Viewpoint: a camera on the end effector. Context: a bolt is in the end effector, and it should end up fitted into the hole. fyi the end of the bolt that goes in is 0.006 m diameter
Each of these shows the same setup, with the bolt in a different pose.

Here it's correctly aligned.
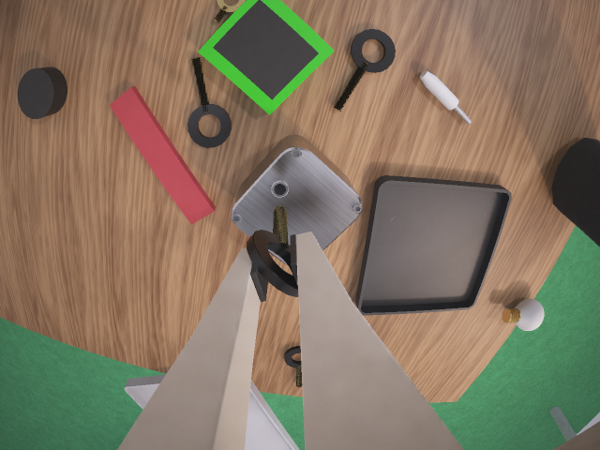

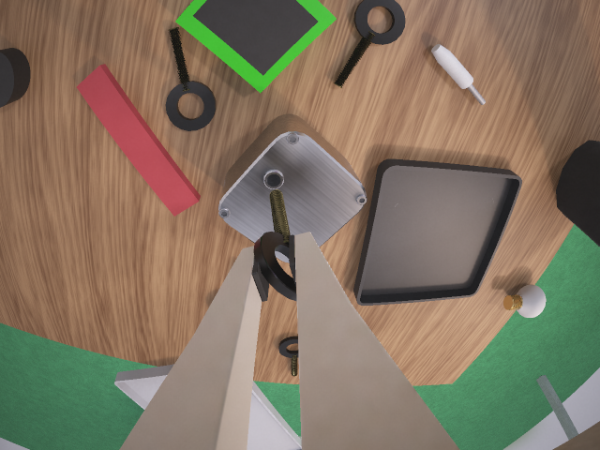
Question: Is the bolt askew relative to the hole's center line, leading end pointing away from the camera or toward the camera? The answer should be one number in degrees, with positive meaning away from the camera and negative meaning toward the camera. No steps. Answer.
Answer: -8

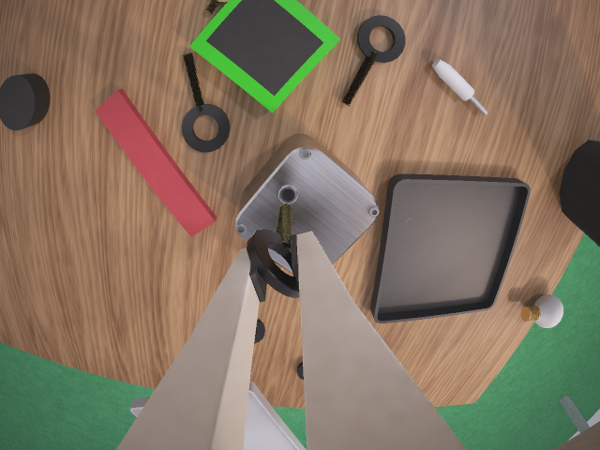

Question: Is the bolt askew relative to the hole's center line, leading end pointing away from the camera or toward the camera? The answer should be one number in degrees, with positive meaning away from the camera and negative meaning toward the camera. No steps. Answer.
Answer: -1

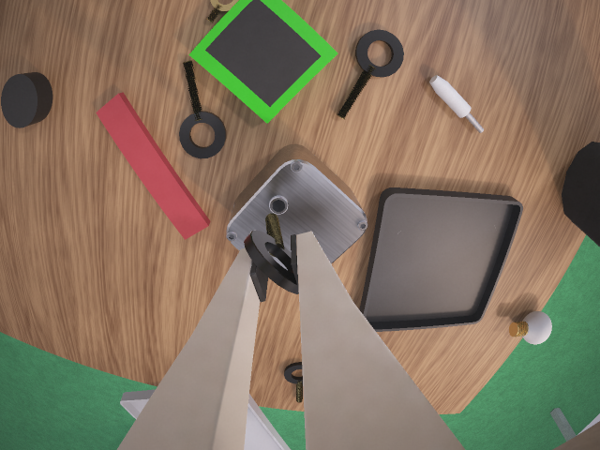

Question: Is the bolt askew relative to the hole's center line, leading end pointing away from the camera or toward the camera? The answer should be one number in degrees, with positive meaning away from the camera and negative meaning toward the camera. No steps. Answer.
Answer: 5

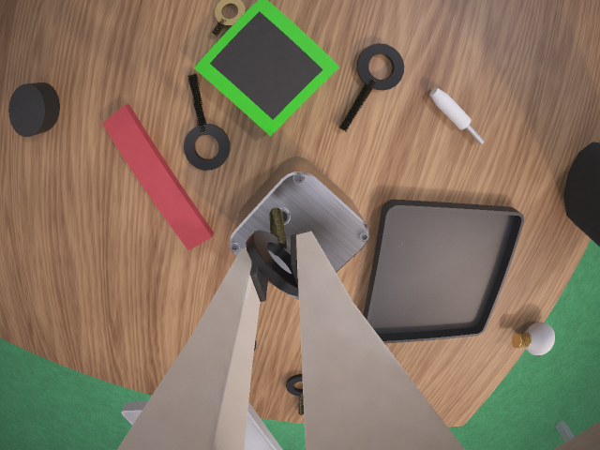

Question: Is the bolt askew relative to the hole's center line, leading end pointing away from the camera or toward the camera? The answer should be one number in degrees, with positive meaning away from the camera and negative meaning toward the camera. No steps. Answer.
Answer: -1

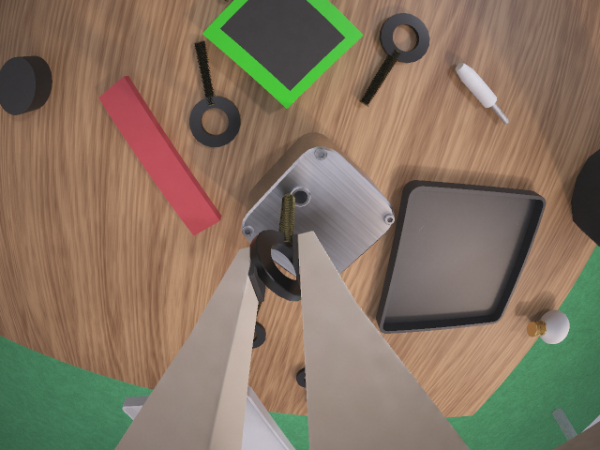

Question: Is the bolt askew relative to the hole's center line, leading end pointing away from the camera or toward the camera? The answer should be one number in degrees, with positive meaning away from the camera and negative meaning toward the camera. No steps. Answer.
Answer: -9
